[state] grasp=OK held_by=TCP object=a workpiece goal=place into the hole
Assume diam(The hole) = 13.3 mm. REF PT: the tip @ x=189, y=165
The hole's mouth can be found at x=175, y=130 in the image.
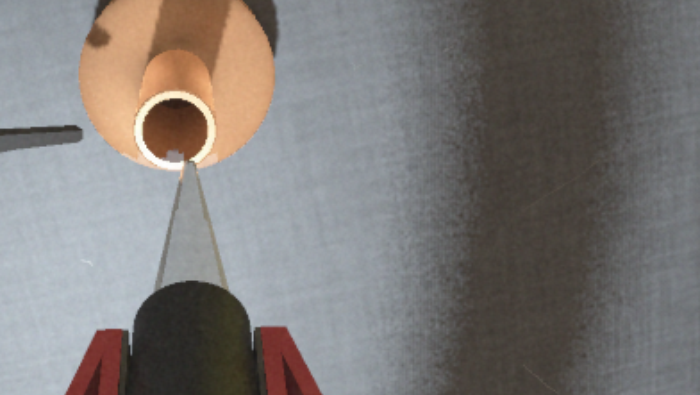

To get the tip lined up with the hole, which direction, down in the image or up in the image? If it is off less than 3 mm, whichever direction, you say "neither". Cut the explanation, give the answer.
neither

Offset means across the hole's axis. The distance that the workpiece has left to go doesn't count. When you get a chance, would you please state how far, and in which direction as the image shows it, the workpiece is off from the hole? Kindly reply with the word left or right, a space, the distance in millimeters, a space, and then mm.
right 3 mm

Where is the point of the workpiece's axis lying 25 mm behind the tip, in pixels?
x=190, y=231

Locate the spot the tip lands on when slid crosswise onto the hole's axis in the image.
x=174, y=162

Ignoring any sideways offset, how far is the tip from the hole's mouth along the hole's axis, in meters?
Unclear from nearly end-on: about 0.012 to 0.033 m. A look from the side would help.

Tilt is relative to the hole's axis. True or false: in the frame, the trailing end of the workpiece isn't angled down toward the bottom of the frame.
False

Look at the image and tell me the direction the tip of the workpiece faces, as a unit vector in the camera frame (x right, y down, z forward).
[0.02, -0.51, 0.86]

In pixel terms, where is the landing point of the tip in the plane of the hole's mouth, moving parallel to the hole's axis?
x=188, y=133

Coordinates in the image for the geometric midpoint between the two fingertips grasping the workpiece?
x=191, y=349

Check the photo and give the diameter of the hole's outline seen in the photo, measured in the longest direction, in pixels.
67

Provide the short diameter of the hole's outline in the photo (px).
64
